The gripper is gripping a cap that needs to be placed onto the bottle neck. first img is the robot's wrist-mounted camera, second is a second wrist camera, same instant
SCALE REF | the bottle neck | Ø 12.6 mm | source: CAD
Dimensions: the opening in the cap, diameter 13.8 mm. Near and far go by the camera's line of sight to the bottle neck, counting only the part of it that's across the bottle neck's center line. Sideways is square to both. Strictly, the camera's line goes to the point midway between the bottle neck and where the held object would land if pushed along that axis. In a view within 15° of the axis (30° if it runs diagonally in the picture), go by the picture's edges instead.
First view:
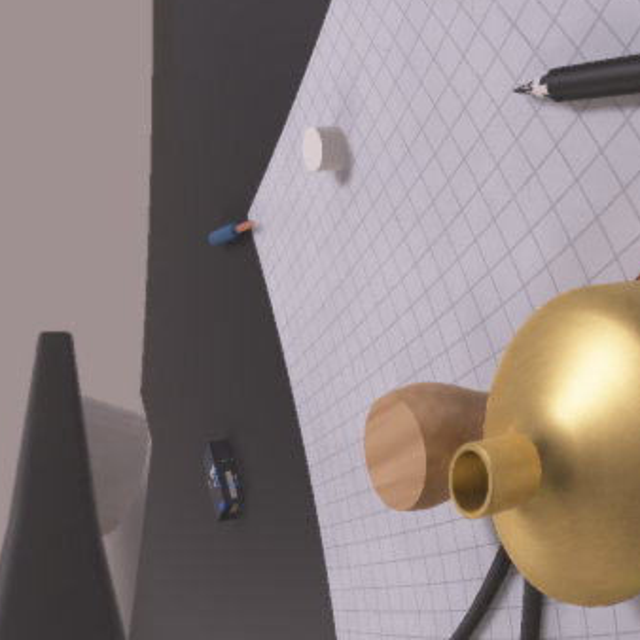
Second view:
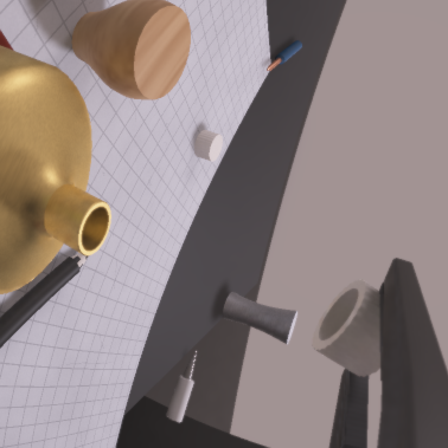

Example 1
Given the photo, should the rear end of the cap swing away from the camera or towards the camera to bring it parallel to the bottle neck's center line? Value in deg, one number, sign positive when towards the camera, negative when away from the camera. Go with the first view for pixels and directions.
-15
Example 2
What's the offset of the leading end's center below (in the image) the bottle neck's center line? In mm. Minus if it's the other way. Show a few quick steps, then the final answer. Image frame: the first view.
Leading end at (119, 474), bottle neck at (469, 481)
Gap along the axis ≈ 55.1 mm
Pushed straight on, it lands at (451, 443)
Its miss has a component of 41.5 px up in the image
Scale that way ≈ 6.01 px/mm
Offset = 41.5 / 6.01 = 6.9 mm
Answer: -6.9
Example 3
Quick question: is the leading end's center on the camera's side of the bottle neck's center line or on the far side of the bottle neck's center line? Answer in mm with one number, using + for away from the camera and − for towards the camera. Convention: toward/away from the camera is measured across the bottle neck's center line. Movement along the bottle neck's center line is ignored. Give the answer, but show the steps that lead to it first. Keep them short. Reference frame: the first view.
The first view: leading end at (119, 474), bottle neck at (469, 481)
The second view: leading end at (338, 313), bottle neck at (95, 229)
Let g be the gap along the axis, d the offset away from the first view's camera, and s the offset downward in the first view
s ≈ -6.9 mm
In the first view it looks 46.5 mm out along the axis: 0.8 g + 0.6 d + 0.02 s = 46.5
In the second view it looks -2.6 mm across the axis (down is positive): -0.98 d - 0.2 s = -2.6
Solving: g = 55.3 mm, d = 4.1 mm
Answer: +4.1
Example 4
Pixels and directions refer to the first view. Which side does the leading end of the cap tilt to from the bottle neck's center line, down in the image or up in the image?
Down
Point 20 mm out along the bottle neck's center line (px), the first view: (361, 502)
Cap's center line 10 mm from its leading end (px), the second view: (373, 337)
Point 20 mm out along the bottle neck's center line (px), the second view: (172, 266)
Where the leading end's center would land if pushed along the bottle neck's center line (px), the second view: (114, 226)
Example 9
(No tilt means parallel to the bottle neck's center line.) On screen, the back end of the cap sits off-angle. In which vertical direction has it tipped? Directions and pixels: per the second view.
Down
